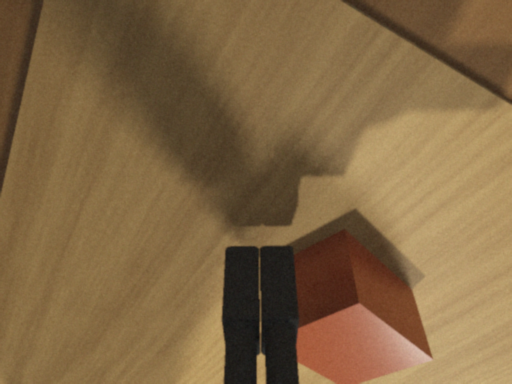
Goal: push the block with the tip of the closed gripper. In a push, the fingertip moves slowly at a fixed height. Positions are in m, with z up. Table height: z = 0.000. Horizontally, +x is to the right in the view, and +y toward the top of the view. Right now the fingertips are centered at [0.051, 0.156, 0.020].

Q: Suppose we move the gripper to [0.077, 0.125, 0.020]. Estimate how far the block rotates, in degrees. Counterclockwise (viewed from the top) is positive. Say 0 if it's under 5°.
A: 0

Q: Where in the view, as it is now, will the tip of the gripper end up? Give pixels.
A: [331, 318]

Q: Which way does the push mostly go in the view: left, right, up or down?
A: right

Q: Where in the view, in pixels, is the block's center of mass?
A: [344, 314]

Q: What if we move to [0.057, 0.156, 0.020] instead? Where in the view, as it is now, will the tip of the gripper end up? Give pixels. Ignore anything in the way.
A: [277, 266]

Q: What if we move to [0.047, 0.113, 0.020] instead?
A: [248, 335]

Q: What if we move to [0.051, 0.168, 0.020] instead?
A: [259, 244]

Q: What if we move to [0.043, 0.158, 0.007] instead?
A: [235, 232]

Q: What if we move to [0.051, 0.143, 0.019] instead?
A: [259, 288]
